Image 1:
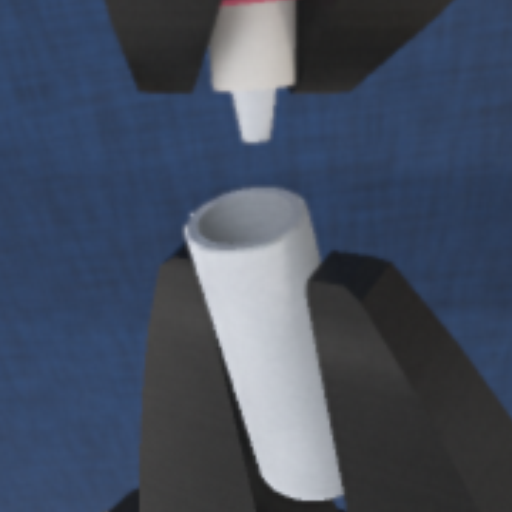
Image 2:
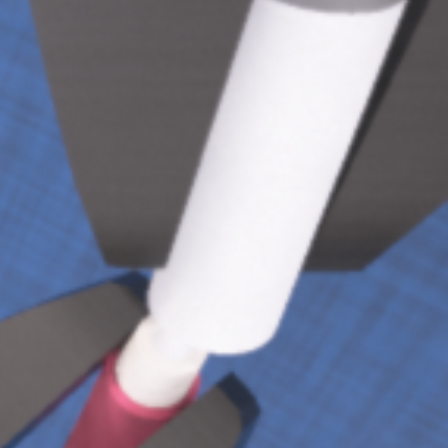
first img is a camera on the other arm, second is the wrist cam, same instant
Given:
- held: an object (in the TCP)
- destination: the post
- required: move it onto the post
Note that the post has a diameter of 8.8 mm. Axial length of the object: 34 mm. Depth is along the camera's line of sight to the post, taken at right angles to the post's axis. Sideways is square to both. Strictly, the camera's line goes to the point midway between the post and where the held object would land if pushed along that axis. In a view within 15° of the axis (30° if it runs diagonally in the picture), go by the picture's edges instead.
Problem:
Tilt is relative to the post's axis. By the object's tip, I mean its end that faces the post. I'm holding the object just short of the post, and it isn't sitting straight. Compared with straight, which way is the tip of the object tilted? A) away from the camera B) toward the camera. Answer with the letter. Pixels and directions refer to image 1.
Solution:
B
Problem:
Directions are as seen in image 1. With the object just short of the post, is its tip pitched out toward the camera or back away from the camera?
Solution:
Out toward the camera
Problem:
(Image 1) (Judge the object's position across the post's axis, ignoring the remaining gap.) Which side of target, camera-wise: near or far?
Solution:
Near.
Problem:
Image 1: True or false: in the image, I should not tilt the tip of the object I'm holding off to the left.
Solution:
True
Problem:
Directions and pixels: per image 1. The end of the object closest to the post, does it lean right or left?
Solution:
It leans left.
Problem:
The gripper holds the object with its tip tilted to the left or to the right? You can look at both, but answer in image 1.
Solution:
The tip is tilted to the left.
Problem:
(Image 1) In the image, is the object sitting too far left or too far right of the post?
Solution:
Left
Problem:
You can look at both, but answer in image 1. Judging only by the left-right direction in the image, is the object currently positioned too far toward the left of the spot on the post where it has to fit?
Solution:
Yes
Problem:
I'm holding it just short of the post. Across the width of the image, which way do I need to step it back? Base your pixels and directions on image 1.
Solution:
To the right.
